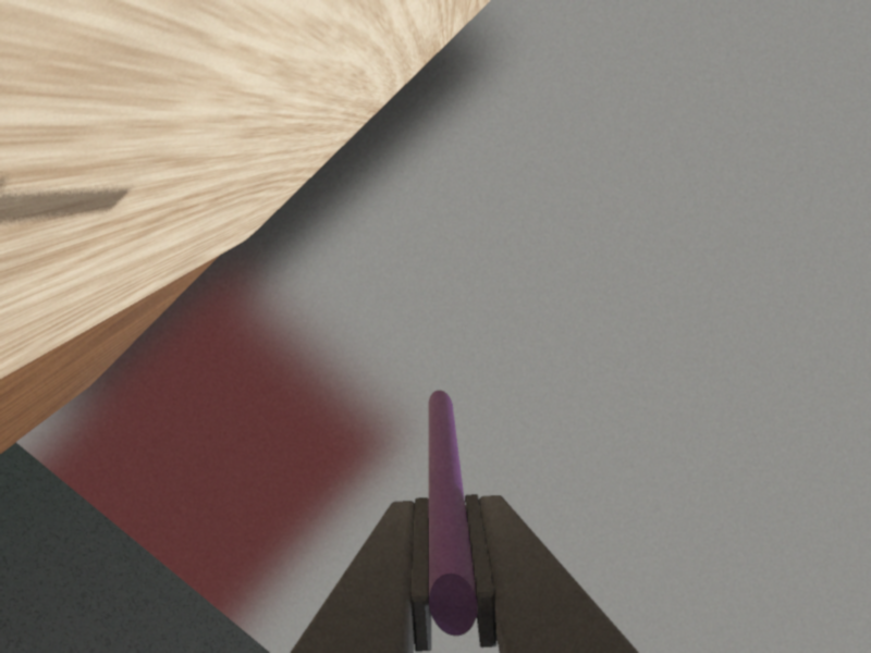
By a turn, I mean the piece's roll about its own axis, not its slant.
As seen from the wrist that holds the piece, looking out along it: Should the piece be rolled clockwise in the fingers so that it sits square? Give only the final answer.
Yes
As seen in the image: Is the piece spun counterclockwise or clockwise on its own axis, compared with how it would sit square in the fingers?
Counterclockwise
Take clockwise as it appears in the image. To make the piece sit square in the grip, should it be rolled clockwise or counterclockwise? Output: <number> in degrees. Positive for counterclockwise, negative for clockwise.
-6.2
